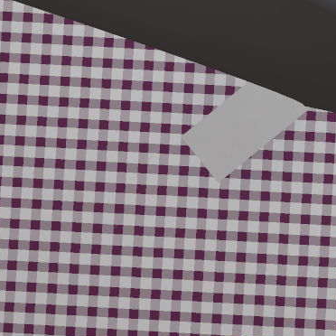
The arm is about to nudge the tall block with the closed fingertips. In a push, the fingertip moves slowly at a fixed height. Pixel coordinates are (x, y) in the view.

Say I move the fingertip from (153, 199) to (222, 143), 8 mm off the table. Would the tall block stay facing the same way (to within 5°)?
Yes.
